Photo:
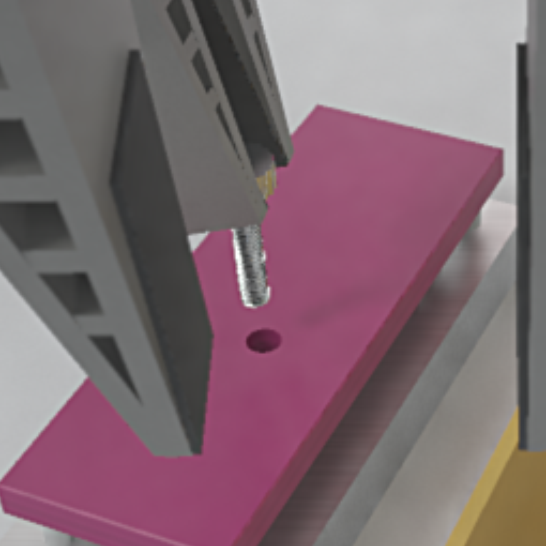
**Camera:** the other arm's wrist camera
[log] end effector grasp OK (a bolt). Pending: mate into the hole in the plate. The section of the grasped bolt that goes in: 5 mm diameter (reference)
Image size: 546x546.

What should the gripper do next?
It's lined up and straight, so guide it straight in.
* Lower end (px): (255, 299)
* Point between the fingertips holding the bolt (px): (240, 192)
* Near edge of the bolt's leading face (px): (256, 307)
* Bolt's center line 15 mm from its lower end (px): (247, 232)
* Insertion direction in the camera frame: [0.00, 0.71, 0.71]
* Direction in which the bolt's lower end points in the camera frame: [0.00, 0.71, 0.71]
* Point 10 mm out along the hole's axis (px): (258, 298)
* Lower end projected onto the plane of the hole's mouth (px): (260, 340)
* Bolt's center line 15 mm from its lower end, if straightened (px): (247, 232)
